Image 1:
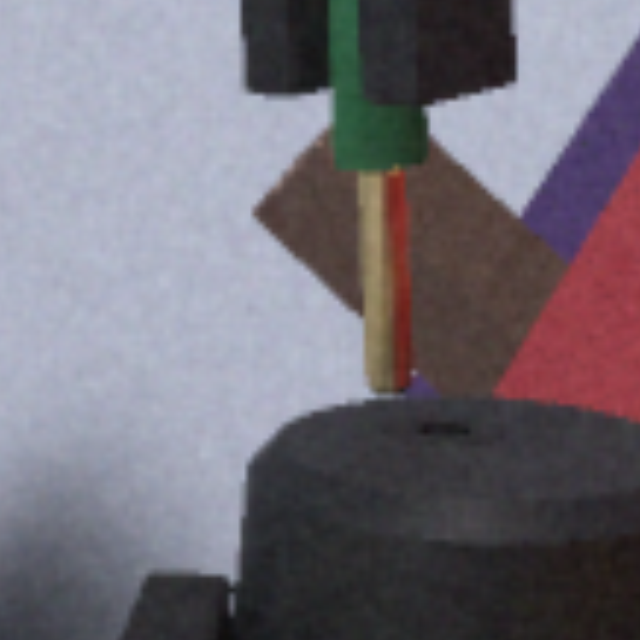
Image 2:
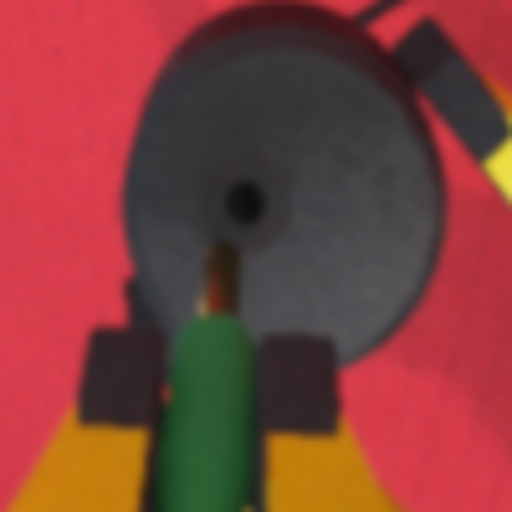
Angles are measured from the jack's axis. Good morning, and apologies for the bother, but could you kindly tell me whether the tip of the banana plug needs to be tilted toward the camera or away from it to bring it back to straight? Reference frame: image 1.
Toward
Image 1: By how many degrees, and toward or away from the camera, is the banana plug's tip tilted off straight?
4.4 degrees, away from the camera.
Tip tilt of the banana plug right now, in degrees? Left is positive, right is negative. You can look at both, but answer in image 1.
-6.3°
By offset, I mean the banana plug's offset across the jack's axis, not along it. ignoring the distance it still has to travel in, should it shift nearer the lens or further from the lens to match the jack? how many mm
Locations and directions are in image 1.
further from the lens, 2 mm
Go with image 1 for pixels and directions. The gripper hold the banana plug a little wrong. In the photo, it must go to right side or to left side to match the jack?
Right side
